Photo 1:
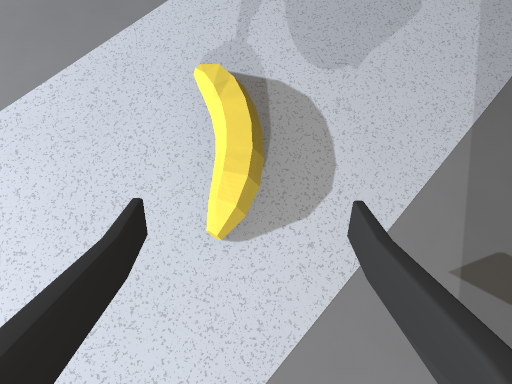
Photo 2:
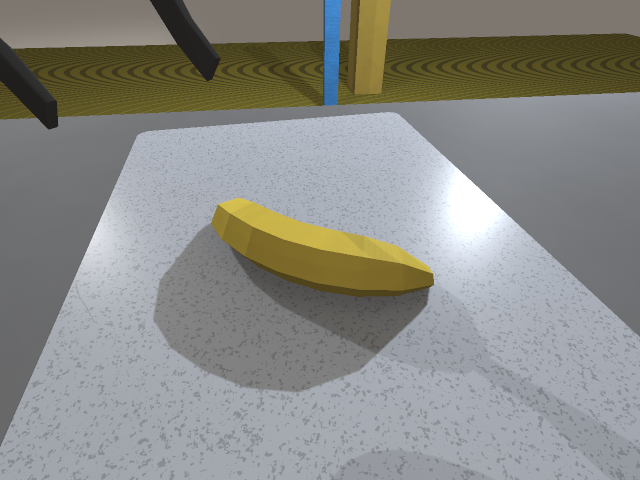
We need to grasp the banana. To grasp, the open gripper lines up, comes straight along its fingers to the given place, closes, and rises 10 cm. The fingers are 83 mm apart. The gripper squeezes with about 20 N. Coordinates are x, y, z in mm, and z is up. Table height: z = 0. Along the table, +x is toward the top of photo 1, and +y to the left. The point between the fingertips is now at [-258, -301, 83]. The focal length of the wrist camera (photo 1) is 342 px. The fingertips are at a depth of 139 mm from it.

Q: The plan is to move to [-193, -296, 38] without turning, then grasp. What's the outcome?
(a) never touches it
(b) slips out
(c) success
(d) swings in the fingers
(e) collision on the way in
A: a
